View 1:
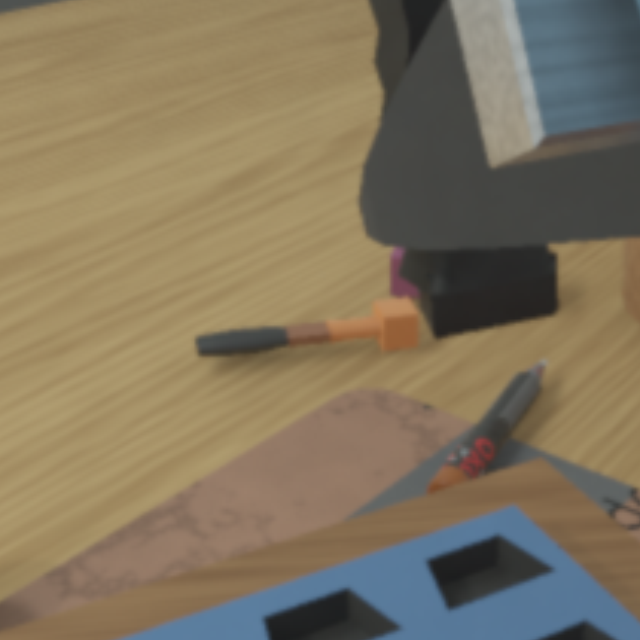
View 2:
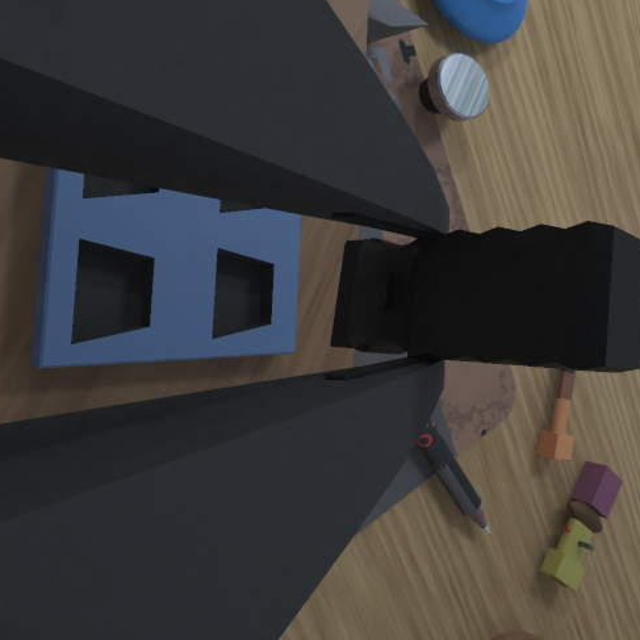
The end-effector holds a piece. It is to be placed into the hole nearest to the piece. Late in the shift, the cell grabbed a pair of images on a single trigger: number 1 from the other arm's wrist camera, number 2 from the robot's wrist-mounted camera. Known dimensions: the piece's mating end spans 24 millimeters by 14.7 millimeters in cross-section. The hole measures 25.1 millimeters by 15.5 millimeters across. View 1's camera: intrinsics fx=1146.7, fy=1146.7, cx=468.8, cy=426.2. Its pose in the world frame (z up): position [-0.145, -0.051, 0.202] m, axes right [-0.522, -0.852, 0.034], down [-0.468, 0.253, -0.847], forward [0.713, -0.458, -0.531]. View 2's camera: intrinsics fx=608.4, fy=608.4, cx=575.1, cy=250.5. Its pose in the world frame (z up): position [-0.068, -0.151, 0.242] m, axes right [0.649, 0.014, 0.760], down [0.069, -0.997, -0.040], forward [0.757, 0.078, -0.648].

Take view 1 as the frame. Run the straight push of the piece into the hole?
Not yet. Swing the piece's back end 6° right and 8° closer to the camera, pivoting on its tip. Twist it 7° counterclockwise, as seen from its back end. Shift the piece 2.8 mm right and 5.1 mm closer to the camera. Then slide it straight in.

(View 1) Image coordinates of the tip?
(479, 317)

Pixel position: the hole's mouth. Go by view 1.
(482, 568)

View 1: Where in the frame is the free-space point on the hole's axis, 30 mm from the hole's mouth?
(489, 440)

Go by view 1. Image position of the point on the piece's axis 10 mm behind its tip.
(476, 262)

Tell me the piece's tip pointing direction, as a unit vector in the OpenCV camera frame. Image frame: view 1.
[0.06, 0.91, 0.40]

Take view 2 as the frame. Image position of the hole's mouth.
(244, 293)

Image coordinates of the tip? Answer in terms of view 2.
(362, 297)

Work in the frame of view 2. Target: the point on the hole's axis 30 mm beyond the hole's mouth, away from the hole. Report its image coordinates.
(293, 294)

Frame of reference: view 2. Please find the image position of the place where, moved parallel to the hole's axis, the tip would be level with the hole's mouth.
(265, 295)

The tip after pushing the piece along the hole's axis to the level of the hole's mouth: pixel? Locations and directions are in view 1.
(469, 551)
